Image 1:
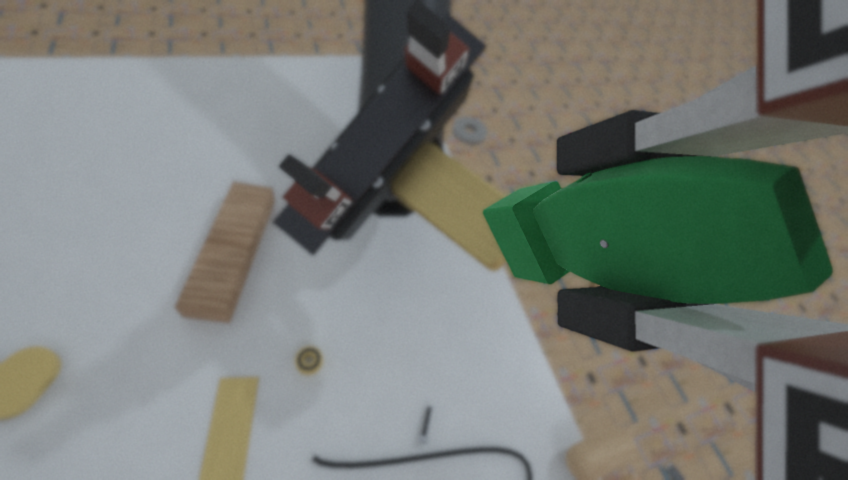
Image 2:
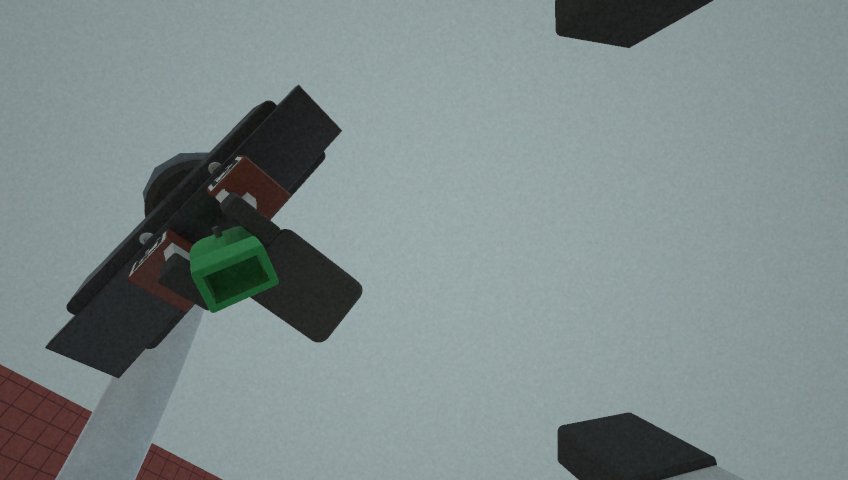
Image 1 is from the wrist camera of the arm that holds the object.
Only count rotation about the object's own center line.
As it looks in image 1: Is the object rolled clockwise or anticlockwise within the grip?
Anticlockwise
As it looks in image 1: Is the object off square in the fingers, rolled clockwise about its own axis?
No
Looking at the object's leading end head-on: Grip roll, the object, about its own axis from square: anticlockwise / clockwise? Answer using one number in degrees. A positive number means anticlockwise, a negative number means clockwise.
-28.3
